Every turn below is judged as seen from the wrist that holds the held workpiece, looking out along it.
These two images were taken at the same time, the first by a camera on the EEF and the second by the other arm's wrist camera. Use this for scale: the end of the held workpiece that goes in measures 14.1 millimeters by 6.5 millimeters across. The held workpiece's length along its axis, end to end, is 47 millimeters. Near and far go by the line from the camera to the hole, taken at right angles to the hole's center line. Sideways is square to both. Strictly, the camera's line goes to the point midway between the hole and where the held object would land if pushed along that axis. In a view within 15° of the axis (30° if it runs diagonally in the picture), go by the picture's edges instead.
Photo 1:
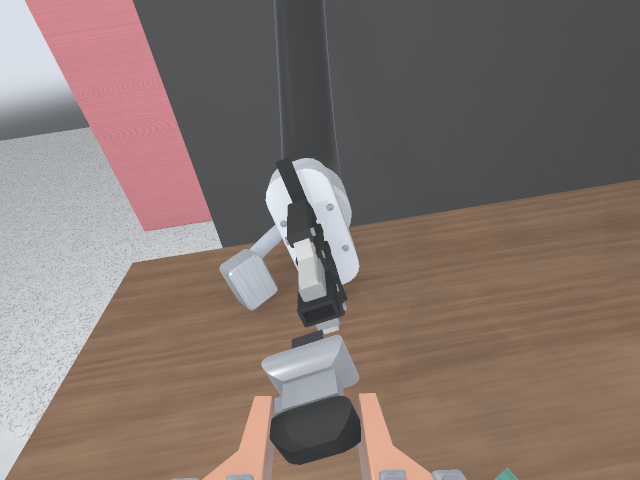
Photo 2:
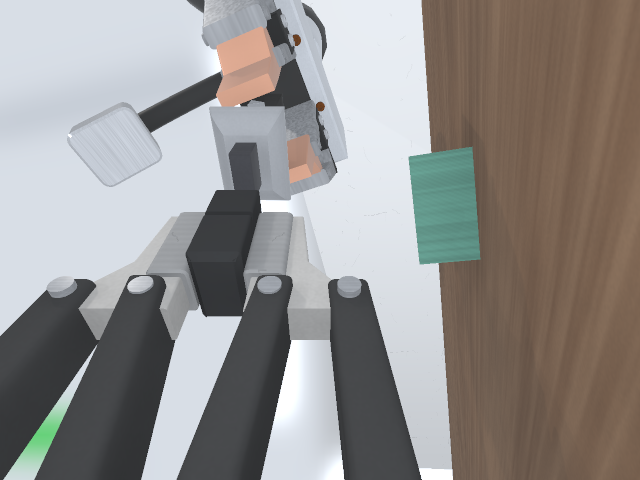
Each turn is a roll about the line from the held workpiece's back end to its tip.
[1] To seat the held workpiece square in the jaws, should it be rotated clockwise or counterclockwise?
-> Clockwise
